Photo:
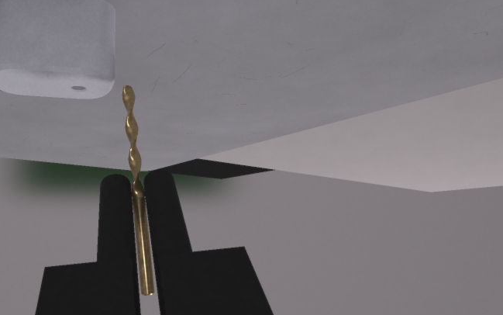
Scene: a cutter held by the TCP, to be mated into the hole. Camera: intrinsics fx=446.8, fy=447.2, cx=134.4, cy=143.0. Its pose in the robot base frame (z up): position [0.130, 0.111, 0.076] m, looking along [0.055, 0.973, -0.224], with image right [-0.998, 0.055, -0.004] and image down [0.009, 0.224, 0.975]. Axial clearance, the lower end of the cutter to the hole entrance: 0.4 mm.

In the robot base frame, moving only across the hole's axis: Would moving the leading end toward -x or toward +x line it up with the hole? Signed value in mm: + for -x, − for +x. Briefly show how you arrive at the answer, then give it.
Move to the right ≈ -16.0 mm, along [-0.99, 0.13, 0.00]
Move away from the viewer ≈ 4.8 mm, along [0.13, 0.99, 0.00]
x: -16.0 × -0.99 + 4.8 × 0.13 = 16.5 mm
=> -16.5
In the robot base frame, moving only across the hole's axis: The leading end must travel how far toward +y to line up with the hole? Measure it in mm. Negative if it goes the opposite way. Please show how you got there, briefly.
Move to the right ≈ -16.0 mm, along [-0.99, 0.13, 0.00]
Move away from the viewer ≈ 4.8 mm, along [0.13, 0.99, 0.00]
y: -16.0 × 0.13 + 4.8 × 0.99 = 2.7 mm
=> 2.7
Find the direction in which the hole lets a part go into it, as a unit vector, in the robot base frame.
[0.00, 0.00, -1.00]
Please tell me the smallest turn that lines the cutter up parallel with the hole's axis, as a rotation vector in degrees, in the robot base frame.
[5, 6, 0]
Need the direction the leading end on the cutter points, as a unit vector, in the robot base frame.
[0.10, -0.09, -0.99]
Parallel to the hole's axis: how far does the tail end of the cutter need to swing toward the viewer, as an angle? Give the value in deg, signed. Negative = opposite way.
4
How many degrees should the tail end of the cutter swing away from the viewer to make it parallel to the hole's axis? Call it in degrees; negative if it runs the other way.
-4
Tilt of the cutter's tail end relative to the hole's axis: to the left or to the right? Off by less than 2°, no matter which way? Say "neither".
right
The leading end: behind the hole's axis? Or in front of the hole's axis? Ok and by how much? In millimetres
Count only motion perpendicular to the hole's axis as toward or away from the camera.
4.8 mm in front
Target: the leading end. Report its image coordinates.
(127, 86)
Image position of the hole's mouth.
(78, 89)
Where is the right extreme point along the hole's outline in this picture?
(85, 89)
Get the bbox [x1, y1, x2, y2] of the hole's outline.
[71, 86, 85, 91]
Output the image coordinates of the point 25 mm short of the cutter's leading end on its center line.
(135, 163)
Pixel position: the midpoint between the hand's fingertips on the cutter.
(137, 183)
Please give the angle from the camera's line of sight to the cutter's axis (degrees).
75
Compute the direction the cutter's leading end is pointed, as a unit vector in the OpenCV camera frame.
[-0.10, -0.99, 0.14]
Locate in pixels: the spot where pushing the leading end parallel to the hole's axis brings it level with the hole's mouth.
(127, 85)
